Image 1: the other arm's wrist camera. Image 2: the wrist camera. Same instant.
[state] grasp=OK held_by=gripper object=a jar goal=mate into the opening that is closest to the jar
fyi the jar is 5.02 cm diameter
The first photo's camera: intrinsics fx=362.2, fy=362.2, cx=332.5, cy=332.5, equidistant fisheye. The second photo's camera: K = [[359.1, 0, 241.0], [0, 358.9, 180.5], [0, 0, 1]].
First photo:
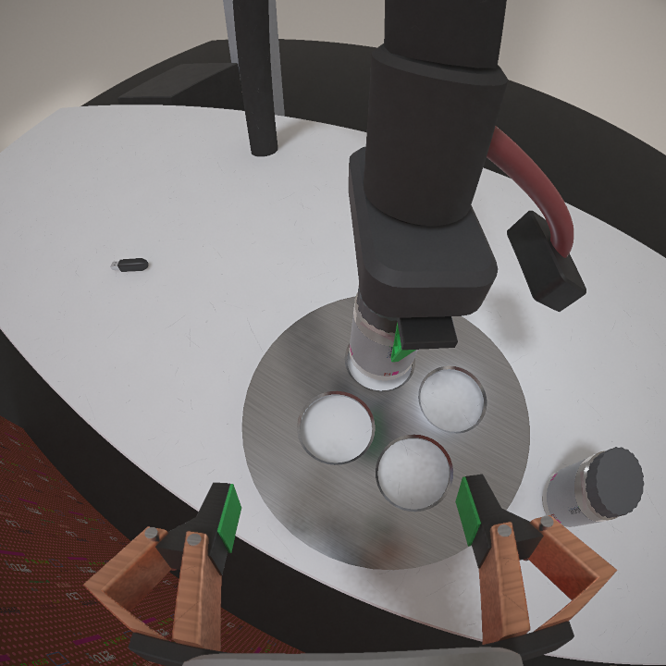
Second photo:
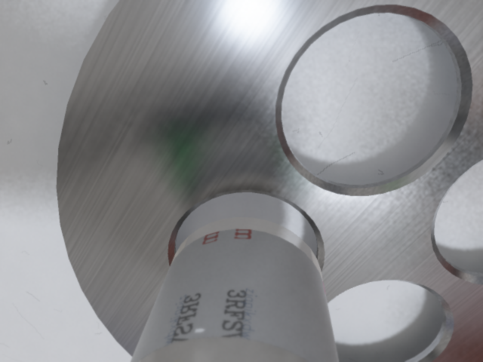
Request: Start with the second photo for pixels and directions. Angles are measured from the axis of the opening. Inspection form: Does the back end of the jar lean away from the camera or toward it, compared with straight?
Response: The back end leans 2° toward the camera.
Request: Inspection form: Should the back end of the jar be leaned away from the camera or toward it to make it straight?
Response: The back end should be leaned 2° away from the camera.
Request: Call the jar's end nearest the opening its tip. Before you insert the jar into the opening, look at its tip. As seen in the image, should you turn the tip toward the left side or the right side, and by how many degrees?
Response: The left side, 3 degrees
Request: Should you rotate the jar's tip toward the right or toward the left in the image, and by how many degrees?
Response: Toward the left, 3°
